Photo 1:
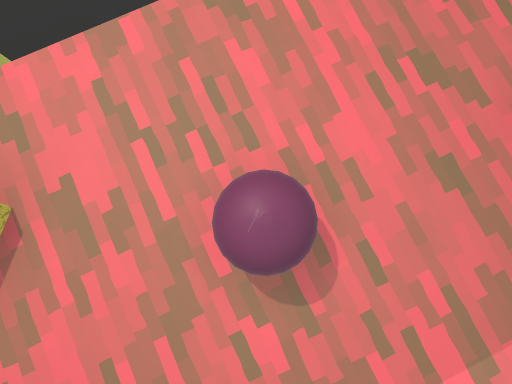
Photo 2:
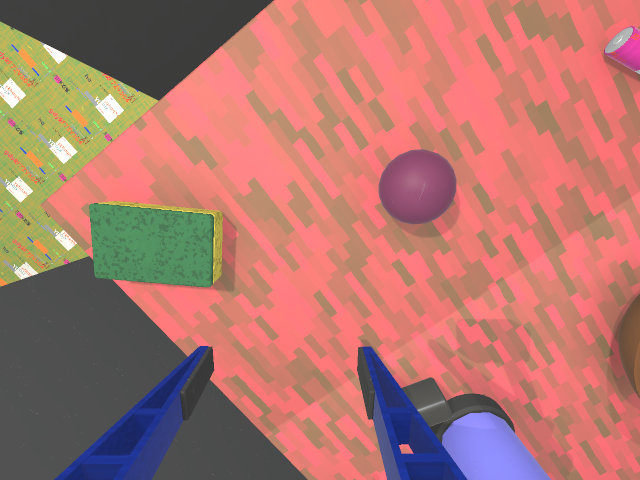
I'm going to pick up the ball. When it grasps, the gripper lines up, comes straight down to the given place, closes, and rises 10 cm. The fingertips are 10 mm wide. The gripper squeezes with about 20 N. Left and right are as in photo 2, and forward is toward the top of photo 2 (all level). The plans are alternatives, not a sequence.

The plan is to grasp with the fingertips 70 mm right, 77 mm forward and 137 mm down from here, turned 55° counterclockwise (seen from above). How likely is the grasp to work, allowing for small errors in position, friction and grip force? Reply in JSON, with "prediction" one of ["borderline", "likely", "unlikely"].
{"prediction": "unlikely"}

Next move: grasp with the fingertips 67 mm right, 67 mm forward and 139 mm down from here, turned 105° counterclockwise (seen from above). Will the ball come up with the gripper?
No
